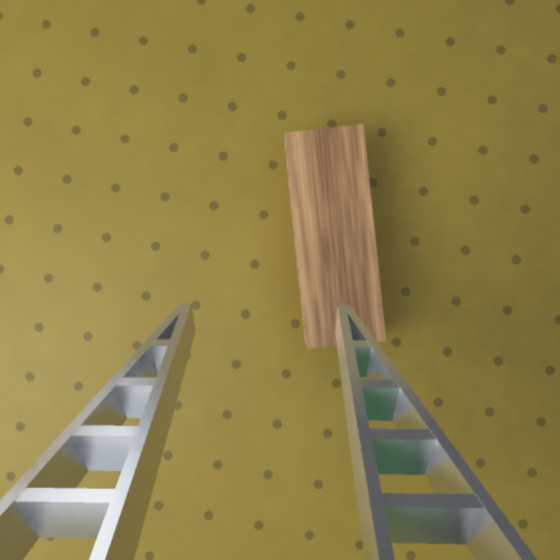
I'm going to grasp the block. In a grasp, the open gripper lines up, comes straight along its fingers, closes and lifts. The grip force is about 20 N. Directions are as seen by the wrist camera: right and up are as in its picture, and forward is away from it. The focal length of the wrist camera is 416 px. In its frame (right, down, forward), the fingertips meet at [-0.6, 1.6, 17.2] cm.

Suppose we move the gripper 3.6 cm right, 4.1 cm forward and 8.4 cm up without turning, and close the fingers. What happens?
The fingers miss it, and close on air.

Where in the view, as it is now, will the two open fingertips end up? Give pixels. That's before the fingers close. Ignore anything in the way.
[280, 147] and [396, 147]

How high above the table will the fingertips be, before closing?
3.7 cm

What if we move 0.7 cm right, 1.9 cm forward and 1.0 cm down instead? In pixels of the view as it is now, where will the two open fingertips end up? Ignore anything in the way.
[217, 336] and [346, 337]

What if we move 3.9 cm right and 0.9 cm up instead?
[288, 296] and [432, 297]

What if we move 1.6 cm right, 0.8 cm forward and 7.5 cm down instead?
[235, 488] and [371, 489]

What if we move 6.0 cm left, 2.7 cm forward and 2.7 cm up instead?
[80, 256] and [203, 256]

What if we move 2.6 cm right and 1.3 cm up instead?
[257, 287] and [400, 287]

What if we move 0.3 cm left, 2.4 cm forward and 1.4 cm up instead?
[196, 284] and [322, 284]

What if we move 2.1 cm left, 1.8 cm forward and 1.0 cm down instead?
[155, 336] and [284, 337]

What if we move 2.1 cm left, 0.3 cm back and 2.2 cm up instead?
[141, 263] and [286, 264]
